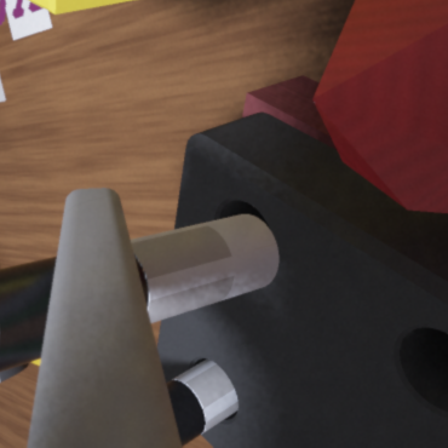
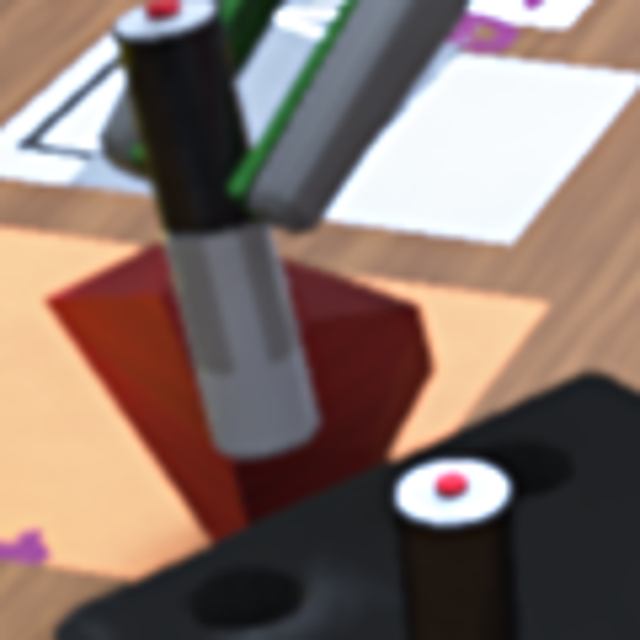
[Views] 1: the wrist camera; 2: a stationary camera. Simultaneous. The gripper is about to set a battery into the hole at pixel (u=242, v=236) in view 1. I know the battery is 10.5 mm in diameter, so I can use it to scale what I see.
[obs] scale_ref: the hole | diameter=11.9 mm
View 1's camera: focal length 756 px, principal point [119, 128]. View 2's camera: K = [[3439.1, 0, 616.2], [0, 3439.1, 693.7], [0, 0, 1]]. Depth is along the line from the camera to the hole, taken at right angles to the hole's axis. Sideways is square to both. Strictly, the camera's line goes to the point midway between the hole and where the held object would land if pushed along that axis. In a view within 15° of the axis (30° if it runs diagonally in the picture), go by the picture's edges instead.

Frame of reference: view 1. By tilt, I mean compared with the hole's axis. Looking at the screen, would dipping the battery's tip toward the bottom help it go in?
No
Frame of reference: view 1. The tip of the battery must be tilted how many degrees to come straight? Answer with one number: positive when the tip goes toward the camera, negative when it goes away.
+5.5°
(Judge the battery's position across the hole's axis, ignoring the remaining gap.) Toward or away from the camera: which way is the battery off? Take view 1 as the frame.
Toward the camera
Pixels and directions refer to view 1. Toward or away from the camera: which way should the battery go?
Away from the camera
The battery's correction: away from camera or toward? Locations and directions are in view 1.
Away from the camera.
